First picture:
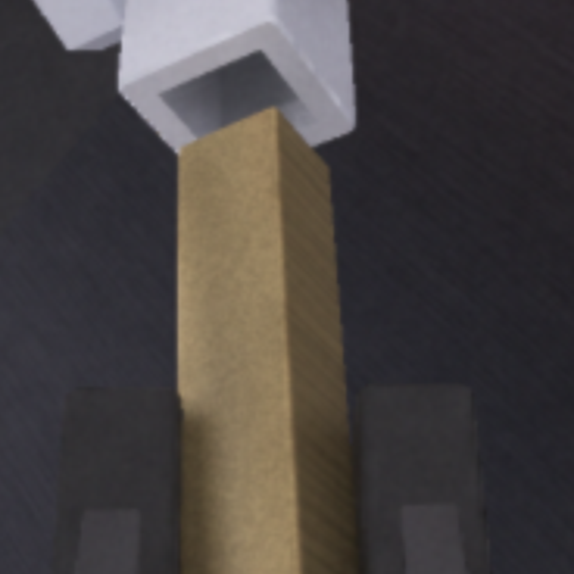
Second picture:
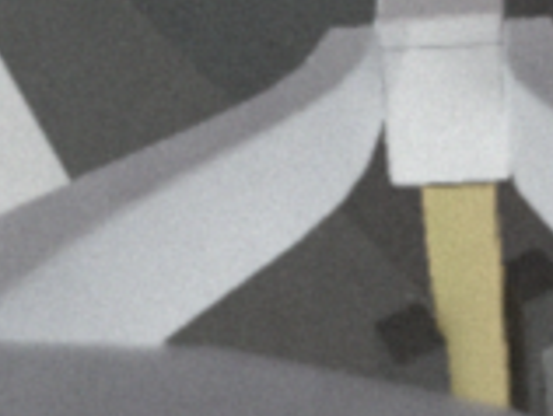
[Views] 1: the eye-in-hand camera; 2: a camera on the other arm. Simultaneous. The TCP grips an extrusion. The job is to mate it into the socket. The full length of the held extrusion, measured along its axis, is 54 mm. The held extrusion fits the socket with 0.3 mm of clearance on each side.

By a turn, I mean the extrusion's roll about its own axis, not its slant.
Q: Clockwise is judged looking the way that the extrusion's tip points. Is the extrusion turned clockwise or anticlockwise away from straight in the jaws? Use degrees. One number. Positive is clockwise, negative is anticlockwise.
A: -30

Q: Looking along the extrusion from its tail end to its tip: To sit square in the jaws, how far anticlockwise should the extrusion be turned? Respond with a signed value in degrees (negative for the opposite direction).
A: -30

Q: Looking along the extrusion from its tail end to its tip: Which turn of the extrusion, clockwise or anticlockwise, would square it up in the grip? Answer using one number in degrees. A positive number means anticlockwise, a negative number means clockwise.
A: -30
